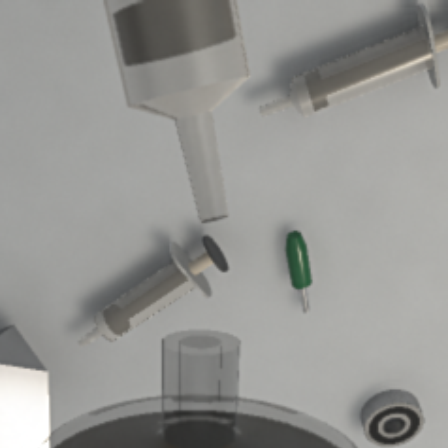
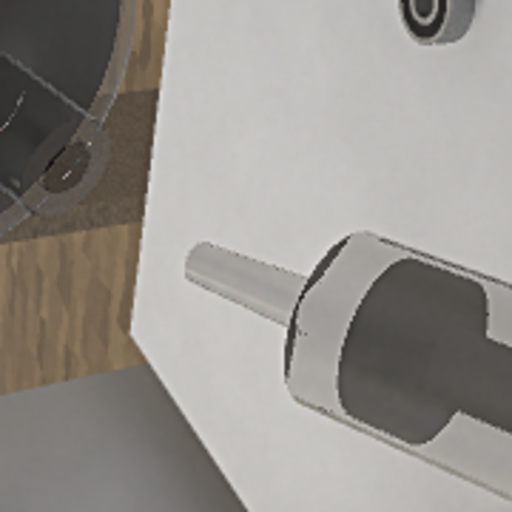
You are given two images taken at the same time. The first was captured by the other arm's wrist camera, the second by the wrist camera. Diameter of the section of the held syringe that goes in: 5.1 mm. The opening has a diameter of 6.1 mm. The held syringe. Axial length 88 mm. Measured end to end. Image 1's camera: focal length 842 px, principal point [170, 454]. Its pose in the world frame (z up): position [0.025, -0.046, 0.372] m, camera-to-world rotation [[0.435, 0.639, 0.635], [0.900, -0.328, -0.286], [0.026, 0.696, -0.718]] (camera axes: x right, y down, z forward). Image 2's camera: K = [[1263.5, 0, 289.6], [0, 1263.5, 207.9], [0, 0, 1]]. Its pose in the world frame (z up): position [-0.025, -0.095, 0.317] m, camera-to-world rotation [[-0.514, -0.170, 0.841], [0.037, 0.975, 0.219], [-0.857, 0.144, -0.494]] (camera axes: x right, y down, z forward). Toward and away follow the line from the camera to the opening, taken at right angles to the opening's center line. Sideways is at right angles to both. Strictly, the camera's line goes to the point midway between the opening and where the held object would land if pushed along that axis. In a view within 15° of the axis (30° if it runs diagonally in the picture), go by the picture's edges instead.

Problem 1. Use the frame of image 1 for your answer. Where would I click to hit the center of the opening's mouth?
[200, 341]
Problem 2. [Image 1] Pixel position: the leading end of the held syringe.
[214, 219]
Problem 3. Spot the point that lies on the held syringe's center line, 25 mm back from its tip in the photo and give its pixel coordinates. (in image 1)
[174, 25]
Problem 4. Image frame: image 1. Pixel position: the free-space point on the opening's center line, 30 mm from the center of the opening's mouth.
[204, 122]
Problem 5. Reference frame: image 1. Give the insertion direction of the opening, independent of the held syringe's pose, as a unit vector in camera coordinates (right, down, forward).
[0.00, 0.90, 0.44]
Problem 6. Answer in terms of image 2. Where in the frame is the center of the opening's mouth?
[67, 168]
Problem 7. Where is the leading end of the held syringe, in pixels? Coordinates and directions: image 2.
[198, 261]
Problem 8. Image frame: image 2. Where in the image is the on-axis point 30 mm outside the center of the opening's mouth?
[278, 332]
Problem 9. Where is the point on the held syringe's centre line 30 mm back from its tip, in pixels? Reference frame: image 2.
[466, 371]
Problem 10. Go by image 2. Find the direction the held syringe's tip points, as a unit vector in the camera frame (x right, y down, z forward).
[-0.80, -0.29, 0.53]
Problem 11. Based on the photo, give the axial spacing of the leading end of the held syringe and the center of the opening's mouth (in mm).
17.1 mm
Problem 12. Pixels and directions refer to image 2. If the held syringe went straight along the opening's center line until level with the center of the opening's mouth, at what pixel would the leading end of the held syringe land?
[85, 174]
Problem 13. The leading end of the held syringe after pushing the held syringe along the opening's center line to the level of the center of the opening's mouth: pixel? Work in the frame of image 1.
[211, 336]
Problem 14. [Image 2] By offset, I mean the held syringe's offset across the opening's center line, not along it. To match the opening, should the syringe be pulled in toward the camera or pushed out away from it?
Pulled in
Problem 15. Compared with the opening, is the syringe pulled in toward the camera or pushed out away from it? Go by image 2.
Pushed out
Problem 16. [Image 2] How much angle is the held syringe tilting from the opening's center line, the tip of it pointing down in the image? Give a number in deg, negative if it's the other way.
13
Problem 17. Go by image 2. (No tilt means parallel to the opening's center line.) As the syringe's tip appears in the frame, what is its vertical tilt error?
Tip tilted down
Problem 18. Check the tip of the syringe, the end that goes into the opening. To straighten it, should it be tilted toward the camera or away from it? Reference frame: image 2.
Toward the camera
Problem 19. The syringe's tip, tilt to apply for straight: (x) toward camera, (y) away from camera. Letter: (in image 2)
x
